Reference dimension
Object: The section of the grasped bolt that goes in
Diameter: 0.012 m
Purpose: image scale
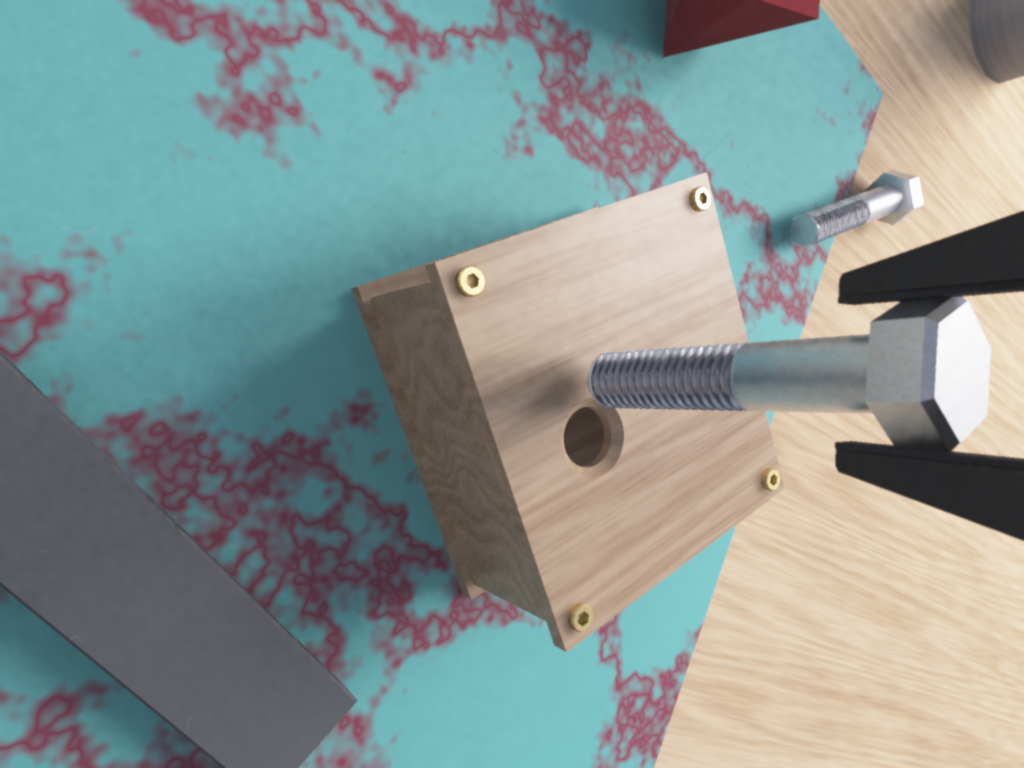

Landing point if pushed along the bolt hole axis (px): (588, 380)
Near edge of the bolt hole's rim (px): (569, 436)
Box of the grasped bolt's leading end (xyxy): [586, 352, 626, 407]
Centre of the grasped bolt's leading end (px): (607, 380)
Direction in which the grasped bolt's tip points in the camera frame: [-0.59, 0.01, 0.81]

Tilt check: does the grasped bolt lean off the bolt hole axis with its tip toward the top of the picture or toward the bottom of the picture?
Down

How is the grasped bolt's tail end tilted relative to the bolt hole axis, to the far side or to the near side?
Far side

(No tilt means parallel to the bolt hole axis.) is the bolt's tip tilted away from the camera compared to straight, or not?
no

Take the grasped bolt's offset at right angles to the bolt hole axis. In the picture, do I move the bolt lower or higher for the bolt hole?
Move it lower in the picture.
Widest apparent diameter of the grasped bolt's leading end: 55 px
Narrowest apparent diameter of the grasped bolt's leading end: 40 px
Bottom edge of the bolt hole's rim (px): (591, 468)
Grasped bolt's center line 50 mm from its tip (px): (839, 374)

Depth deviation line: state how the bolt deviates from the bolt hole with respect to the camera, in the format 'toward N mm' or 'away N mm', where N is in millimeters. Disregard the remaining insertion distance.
toward 2.4 mm

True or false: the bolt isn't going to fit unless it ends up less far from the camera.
False
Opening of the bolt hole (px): (593, 437)
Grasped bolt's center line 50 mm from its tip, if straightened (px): (827, 381)
